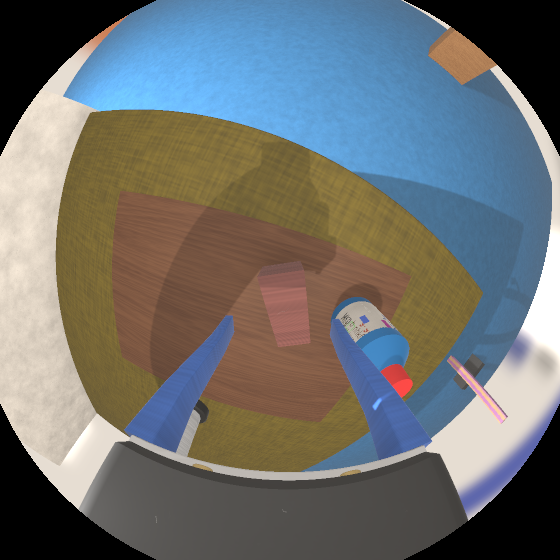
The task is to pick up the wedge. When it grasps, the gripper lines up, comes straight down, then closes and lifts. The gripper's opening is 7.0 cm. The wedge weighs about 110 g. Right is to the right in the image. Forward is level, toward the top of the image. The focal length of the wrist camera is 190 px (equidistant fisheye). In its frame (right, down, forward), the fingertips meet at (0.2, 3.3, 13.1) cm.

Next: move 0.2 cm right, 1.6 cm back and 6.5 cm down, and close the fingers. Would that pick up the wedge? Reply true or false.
false
